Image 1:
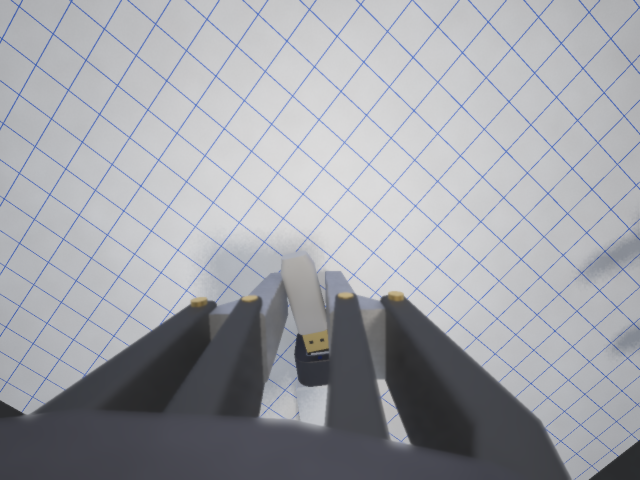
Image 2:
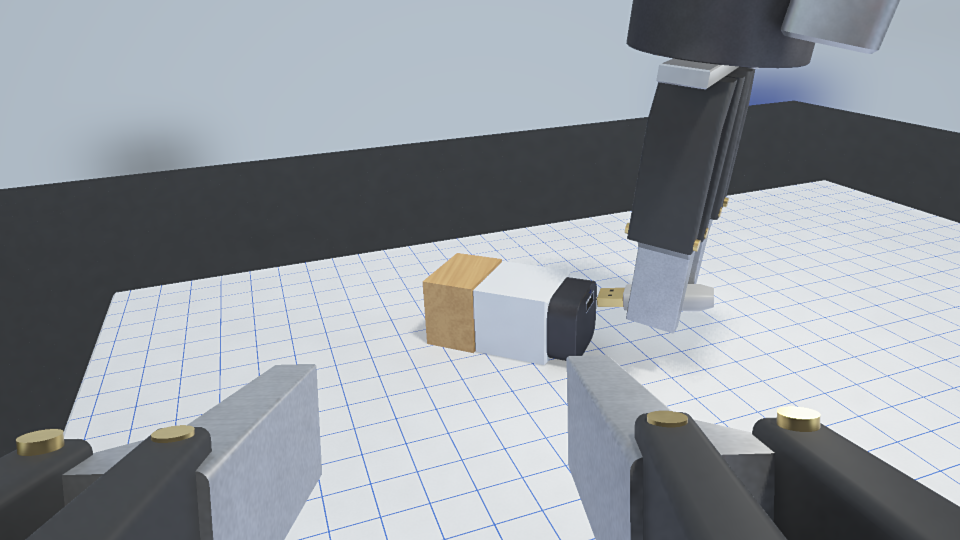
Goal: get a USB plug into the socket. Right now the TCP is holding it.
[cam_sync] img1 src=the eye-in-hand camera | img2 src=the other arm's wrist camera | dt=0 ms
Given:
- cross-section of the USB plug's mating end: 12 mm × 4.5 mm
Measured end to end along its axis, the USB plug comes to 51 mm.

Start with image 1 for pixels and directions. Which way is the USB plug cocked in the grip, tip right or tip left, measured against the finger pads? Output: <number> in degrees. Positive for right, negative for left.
11
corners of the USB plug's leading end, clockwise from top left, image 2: x=600, y=287, x=601, y=296, x=597, y=307, x=596, y=298
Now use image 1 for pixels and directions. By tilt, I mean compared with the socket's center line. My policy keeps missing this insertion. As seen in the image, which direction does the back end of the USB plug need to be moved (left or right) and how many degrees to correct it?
Right, 6 degrees
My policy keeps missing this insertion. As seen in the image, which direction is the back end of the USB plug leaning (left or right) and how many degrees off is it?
Left, 6 degrees
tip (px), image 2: x=598, y=297
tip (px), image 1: x=319, y=347
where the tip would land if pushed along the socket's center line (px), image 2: x=590, y=295
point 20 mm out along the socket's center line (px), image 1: x=315, y=315
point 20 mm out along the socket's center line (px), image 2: x=632, y=308
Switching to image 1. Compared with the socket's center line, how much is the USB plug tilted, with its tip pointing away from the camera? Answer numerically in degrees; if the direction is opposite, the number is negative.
6
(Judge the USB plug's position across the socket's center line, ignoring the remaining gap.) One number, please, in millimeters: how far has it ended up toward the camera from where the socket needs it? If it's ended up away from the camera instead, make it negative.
+3.2 mm
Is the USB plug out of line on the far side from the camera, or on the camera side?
On the camera side, 3.2 mm.
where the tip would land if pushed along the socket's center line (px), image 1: x=320, y=354
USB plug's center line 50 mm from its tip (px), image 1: x=294, y=256
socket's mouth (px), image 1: x=319, y=350
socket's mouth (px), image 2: x=589, y=301
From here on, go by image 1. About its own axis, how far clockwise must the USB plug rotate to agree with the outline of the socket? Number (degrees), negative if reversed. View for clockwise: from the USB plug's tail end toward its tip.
0
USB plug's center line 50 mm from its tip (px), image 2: x=712, y=297
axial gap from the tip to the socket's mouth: 4.2 mm
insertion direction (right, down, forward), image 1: [0.12, 0.97, 0.20]
